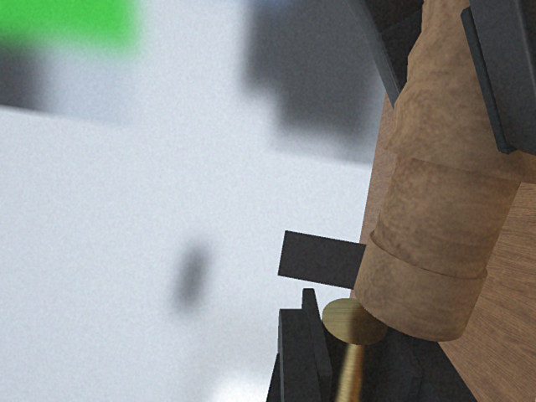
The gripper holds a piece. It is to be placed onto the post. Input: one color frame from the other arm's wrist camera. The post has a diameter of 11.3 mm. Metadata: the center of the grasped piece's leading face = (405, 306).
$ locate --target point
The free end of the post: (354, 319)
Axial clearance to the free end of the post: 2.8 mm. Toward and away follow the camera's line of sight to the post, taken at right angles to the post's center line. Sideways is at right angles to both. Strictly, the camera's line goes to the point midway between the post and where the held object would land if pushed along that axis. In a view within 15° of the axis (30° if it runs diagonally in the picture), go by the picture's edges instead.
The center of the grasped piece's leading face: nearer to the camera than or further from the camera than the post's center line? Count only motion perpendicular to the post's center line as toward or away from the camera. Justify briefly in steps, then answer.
Leading end at (405, 306), post at (354, 319)
Gap along the axis ≈ 2.8 mm
Pushed straight on, it lands at (402, 318)
Its miss has a component of 15.1 px further from the camera
Scale that way ≈ 3.82 px/mm
Offset = 15.1 / 3.82 = 4.0 mm
Answer: further
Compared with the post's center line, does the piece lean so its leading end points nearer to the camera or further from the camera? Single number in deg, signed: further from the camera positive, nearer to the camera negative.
-12
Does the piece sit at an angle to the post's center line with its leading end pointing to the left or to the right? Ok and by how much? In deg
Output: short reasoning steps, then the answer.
Leading end at (405, 306)
30 mm back along its center line: (465, 135)
If it were straight, that would be at (446, 135)
The difference has a component of 23.7 px to the right
At about 7.83 px/mm, that's 23.7 / 7.83 = 3.0 mm
Its back end leans asin(3.0 / 30) = 6° that way, so its leading end points to the left
Answer: left, 6 degrees
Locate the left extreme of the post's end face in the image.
(323, 309)
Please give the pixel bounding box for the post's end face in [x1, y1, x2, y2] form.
[321, 298, 387, 345]
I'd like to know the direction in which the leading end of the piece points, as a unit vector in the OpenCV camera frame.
[-0.19, 0.94, 0.27]
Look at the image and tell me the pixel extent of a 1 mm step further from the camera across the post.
3.9
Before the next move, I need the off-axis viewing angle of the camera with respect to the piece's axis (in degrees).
64 degrees
